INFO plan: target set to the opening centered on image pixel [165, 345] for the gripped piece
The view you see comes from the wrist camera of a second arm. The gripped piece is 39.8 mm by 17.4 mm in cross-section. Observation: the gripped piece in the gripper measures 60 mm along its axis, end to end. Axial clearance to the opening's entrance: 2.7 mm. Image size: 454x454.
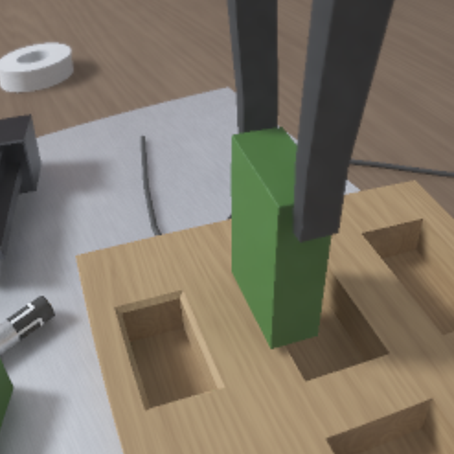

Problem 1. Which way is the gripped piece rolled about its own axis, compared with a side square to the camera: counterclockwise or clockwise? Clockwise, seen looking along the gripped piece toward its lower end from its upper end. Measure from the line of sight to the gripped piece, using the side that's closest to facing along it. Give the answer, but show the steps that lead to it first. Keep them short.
Across its lower end, its midline runs from [250, 309] to [294, 297]
Square to the camera, that would run from [248, 301] to [296, 304]
So it's rolled about 24° counterclockwise
Answer: Counterclockwise
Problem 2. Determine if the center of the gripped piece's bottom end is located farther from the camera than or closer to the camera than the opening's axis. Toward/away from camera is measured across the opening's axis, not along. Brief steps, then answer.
Lower end at [272, 303], opening at [165, 345]
Gap along the axis ≈ 2.7 mm
Pushed straight in, it lands at [272, 308]
Its miss has a component of 29.2 px farther from the camera
Scale that way ≈ 2.07 px/mm
Offset = 29.2 / 2.07 = 14.1 mm
Answer: Farther
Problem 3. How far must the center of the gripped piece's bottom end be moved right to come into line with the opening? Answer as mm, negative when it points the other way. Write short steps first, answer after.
Lower end at [272, 303], opening at [165, 345]
Gap along the axis ≈ 2.7 mm
Pushed straight in, it lands at [272, 308]
Its miss has a component of 110.0 px right
Scale that way ≈ 2.84 px/mm
Offset = 110.0 / 2.84 = 38.7 mm
Answer: -38.7
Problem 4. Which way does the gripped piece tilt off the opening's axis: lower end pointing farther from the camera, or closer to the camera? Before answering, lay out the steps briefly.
If it were straight, the gripped piece would be seen about 46° from end-on
It's seen about 44° from end-on
Its upper end leans 46 - 44 = 2° closer to the camera, so its lower end points farther from the camera
Answer: Farther
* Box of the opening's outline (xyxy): [120, 294, 217, 404]
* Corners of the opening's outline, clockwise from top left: [120, 309], [179, 294], [217, 385], [149, 404]
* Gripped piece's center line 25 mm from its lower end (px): [275, 250]
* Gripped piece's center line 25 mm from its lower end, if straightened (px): [273, 249]
